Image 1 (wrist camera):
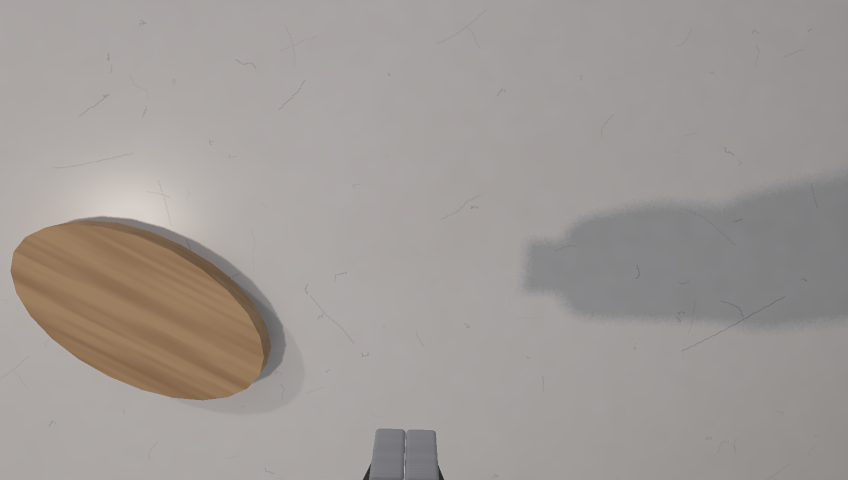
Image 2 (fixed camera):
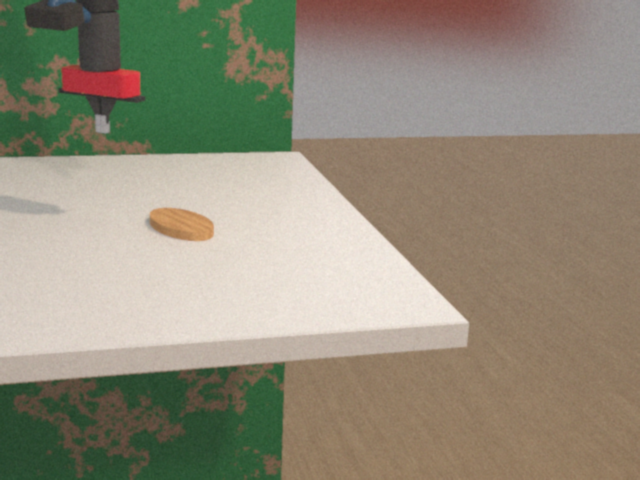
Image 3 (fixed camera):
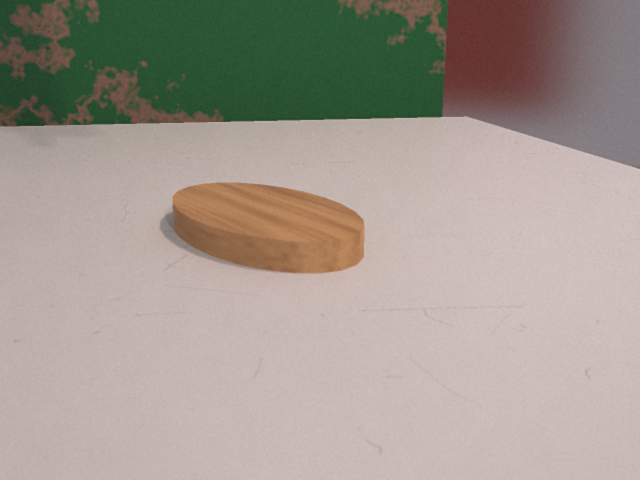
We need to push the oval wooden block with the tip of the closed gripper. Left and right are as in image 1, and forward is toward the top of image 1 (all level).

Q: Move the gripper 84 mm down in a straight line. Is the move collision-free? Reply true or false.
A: true
